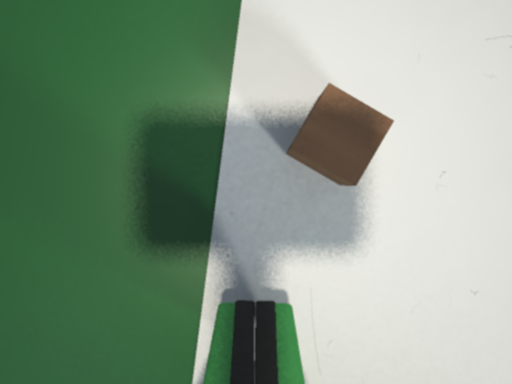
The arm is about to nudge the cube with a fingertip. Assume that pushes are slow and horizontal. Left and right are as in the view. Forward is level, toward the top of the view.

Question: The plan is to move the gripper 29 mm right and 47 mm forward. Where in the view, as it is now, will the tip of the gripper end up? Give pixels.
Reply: (351, 176)

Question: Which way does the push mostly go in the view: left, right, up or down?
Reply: up

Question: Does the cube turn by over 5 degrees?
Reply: Yes.

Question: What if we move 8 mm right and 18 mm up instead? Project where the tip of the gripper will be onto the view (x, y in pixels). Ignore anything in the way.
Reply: (284, 353)

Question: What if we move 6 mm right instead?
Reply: (274, 327)
